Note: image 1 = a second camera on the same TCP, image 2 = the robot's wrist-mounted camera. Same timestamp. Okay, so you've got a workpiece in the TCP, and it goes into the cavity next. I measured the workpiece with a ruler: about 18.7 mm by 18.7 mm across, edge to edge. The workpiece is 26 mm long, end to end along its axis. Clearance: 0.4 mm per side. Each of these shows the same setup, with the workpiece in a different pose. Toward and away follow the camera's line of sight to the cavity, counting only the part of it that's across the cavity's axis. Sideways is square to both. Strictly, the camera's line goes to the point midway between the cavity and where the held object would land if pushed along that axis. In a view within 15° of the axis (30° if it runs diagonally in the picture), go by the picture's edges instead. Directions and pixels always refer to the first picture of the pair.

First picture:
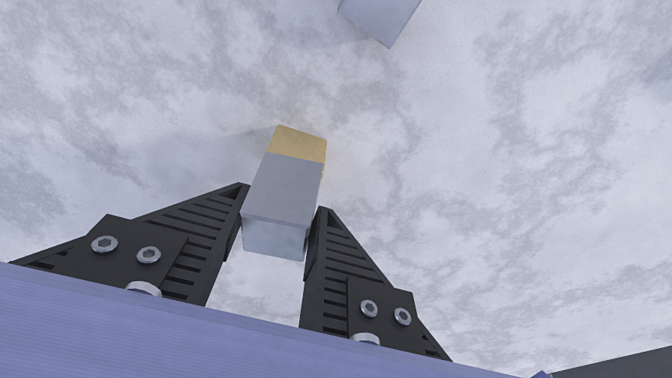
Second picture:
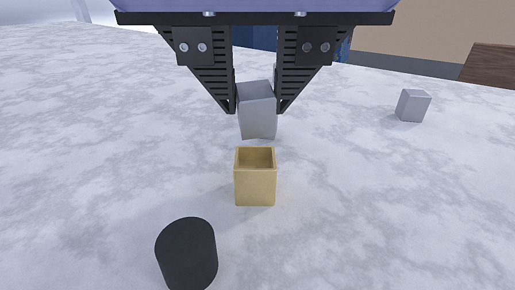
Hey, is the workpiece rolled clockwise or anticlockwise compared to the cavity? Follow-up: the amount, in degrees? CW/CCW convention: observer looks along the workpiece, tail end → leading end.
9.7 deg anticlockwise
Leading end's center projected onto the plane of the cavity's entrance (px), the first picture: (297, 159)
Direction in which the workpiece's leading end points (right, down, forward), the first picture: [0.13, -0.71, 0.70]

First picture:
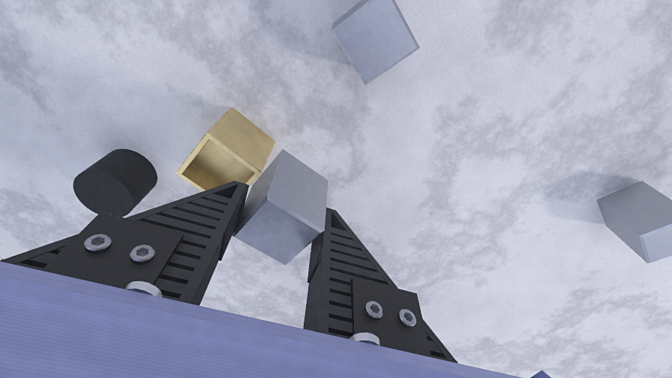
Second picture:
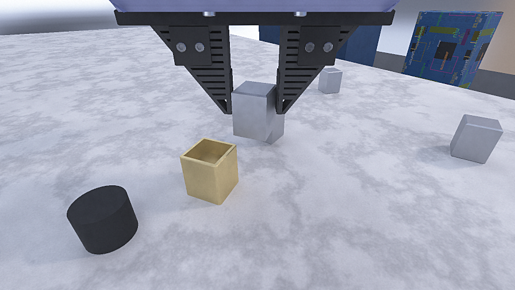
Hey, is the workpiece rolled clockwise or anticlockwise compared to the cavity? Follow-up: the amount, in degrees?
3.4 deg anticlockwise
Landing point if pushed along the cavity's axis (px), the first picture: (292, 172)
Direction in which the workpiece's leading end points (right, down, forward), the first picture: [0.03, -0.56, 0.83]

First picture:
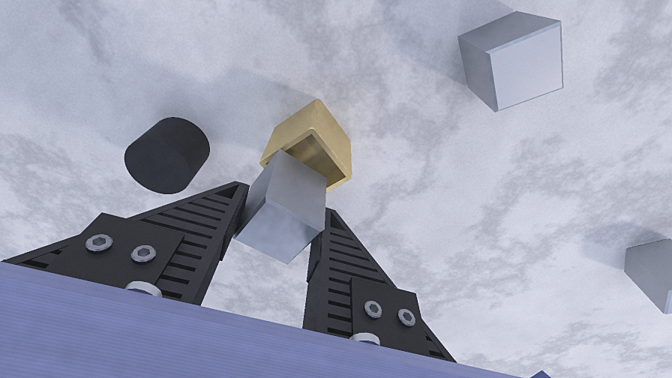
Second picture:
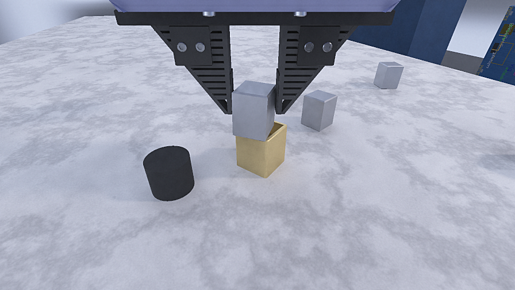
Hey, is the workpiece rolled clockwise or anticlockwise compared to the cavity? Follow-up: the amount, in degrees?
17.2 deg anticlockwise
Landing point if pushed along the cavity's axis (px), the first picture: (288, 179)
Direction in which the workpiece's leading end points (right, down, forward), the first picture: [0.01, -0.58, 0.81]

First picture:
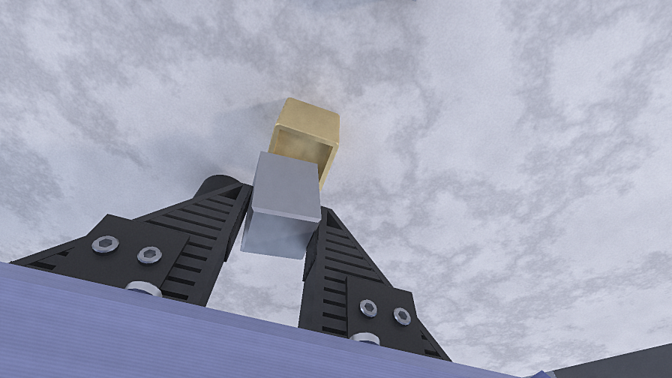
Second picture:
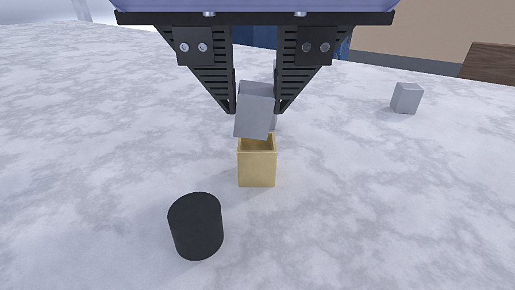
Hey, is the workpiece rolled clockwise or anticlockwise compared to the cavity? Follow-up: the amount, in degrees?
0.0 deg
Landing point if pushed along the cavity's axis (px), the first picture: (287, 163)
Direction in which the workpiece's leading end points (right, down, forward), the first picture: [-0.08, -0.65, 0.76]

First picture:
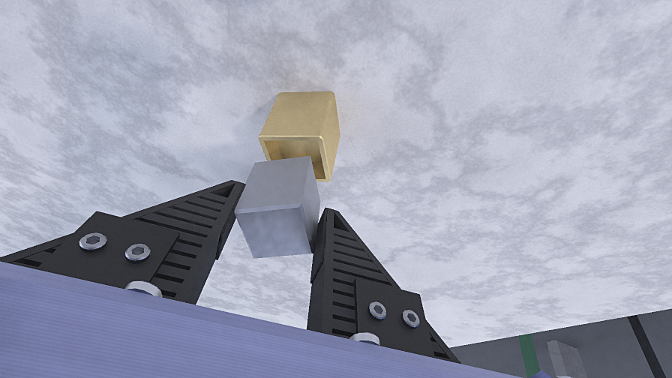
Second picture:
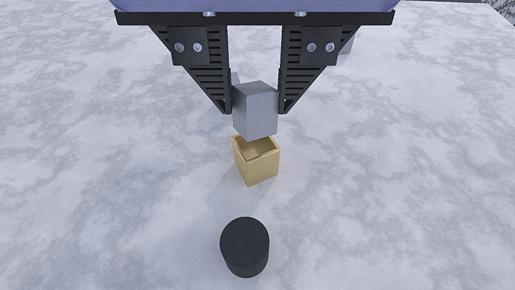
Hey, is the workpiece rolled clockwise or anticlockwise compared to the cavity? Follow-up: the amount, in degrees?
3.0 deg anticlockwise
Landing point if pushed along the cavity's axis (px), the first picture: (295, 160)
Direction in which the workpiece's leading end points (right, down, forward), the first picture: [0.03, -0.56, 0.83]

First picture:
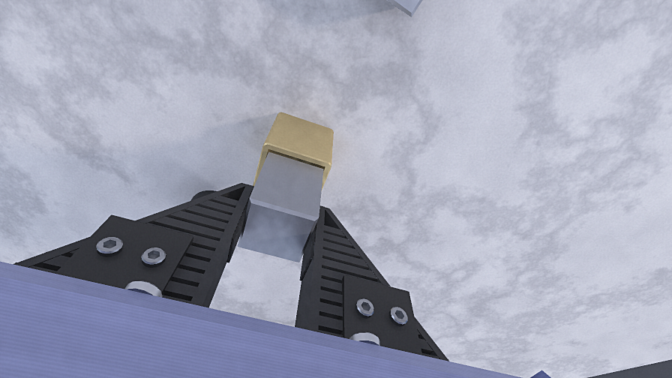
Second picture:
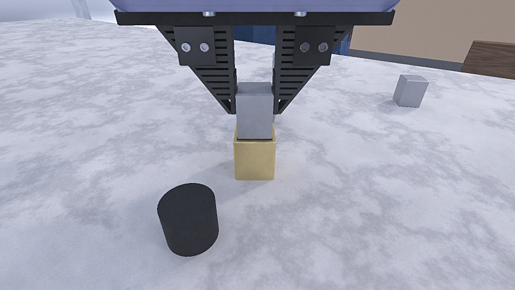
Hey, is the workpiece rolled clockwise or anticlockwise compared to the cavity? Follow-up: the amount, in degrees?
0.0 deg
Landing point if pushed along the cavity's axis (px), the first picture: (289, 181)
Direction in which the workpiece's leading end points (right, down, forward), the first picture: [0.03, -0.56, 0.83]
